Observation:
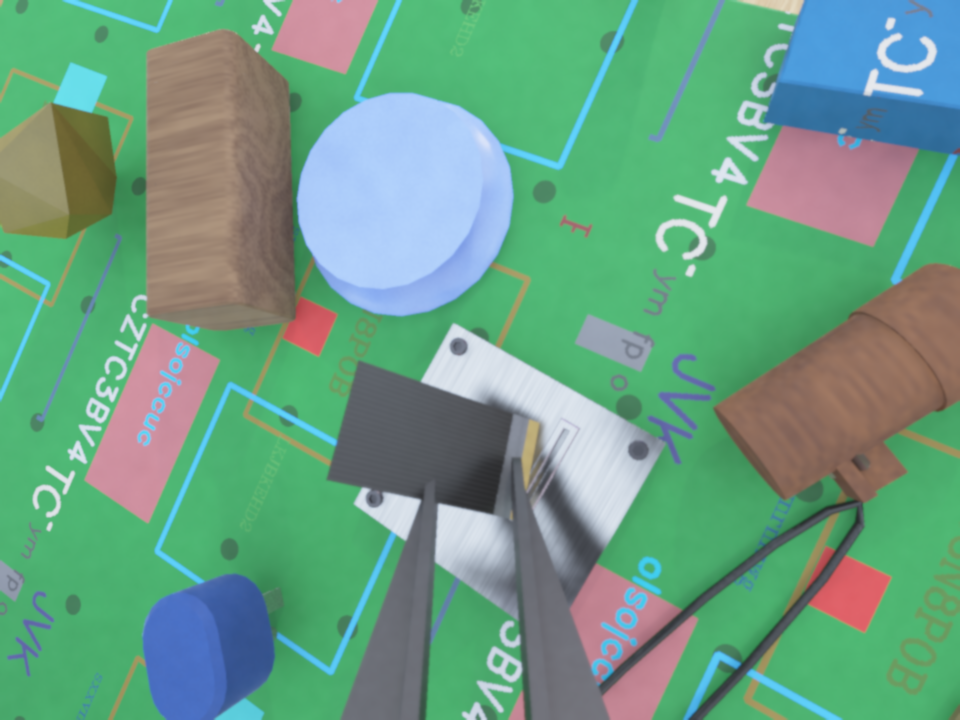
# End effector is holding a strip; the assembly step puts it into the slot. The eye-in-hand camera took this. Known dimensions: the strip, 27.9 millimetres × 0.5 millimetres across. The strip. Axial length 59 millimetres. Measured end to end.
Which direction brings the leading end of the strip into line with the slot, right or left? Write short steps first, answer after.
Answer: Tip at (529, 471), slot at (541, 473)
Gap along the axis ≈ 6.8 mm
Pushed straight in, it lands at (534, 469)
Its miss has a component of 7.6 px left
Scale that way ≈ 3.38 px/mm
Offset = 7.6 / 3.38 = 2.2 mm
Answer: Right
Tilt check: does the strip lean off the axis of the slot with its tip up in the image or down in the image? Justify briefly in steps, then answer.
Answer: Tip at (529, 471)
50 mm back along its center line: (376, 428)
If it were straight, that would be at (481, 492)
The difference has a component of 58.2 px up in the image
At about 4.65 px/mm, that's 58.2 / 4.65 = 12.5 mm
Its back end leans asin(12.5 / 50) = 14° that way, so its tip points down in the image
Answer: Down
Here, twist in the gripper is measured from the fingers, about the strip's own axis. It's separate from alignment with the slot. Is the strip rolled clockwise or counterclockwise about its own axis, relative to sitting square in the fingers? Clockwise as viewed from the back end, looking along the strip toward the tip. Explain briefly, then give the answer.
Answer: Across its tip, its midline runs from (520, 518) to (538, 425)
Square in the fingers, that would run from (531, 518) to (527, 427)
So it's rolled about 19° clockwise
Answer: Clockwise
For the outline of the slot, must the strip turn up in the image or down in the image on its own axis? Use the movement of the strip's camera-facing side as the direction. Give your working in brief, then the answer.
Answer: Across its tip, its midline runs from (520, 518) to (538, 425)
Matched to the slot, that would run from (508, 511) to (551, 429)
So it's rolled about 25° up in the image
Answer: Down
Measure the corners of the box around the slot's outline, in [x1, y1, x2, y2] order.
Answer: [515, 428, 568, 517]
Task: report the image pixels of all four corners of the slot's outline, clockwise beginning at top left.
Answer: (563, 428), (568, 431), (519, 517), (515, 514)
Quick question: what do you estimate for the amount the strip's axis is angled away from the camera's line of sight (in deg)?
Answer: 48
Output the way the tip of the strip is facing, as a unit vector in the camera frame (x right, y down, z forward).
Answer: [0.77, 0.31, 0.56]
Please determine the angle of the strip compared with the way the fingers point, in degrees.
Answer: 75
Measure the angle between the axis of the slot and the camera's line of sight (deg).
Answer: 11
